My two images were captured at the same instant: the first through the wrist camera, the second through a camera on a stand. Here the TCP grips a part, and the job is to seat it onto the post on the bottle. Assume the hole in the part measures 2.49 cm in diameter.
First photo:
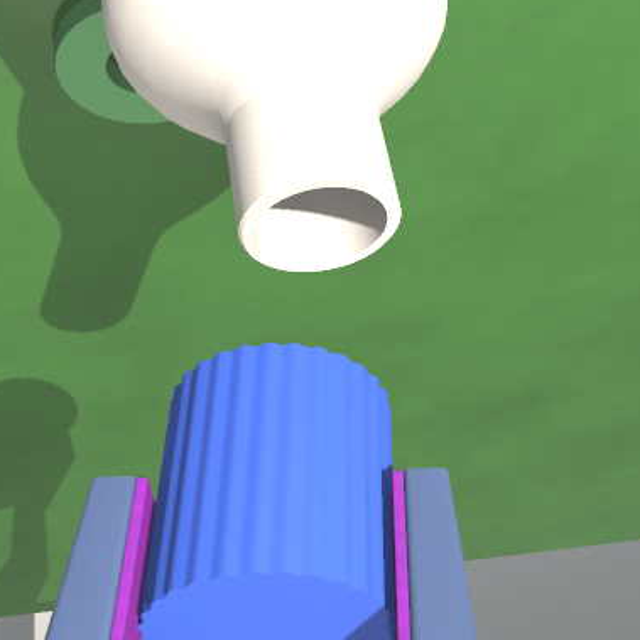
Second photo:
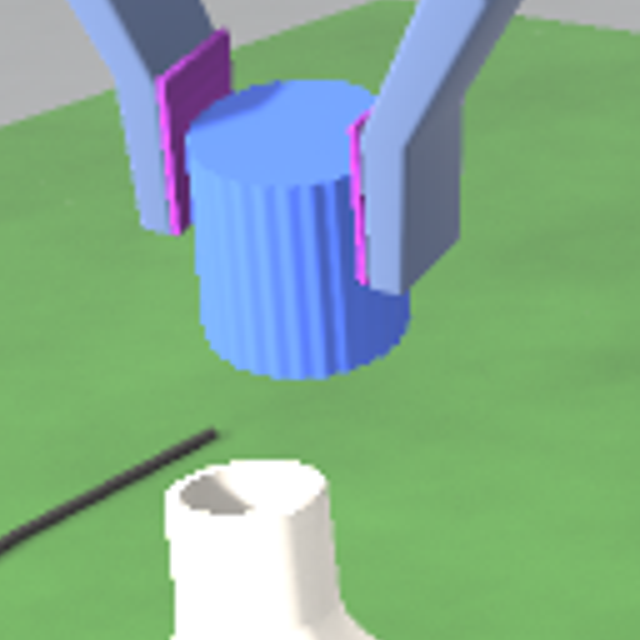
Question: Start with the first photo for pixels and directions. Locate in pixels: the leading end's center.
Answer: [281, 411]
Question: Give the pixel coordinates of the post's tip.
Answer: [321, 228]
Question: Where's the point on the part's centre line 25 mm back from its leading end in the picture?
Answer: [271, 591]
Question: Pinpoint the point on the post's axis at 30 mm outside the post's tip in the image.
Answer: [358, 424]
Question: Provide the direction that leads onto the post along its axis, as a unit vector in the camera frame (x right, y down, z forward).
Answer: [-0.20, -0.82, 0.54]
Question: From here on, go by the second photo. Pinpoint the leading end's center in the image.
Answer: [307, 321]
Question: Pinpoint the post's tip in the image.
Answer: [245, 489]
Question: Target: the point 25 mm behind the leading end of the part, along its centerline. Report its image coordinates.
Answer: [295, 164]
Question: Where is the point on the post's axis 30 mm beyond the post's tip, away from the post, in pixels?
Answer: [220, 286]
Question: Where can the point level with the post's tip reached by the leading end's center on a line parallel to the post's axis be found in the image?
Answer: [325, 478]
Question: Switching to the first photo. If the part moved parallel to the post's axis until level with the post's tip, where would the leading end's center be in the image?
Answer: [260, 264]
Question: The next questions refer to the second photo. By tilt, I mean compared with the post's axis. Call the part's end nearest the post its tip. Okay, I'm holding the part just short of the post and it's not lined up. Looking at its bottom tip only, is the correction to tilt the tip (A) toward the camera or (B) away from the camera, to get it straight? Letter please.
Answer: A
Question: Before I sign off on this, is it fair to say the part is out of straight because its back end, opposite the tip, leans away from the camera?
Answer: No
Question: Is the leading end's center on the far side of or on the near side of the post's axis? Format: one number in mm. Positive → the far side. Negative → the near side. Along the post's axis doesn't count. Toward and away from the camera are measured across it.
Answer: 0.4
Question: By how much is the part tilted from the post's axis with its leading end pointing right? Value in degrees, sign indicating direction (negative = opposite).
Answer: -1
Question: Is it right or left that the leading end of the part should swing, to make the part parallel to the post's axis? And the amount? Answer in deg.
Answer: right, 1°
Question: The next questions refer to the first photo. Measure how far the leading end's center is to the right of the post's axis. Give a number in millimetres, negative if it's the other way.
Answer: -9.4
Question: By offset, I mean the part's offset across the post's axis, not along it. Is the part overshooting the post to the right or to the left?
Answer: left
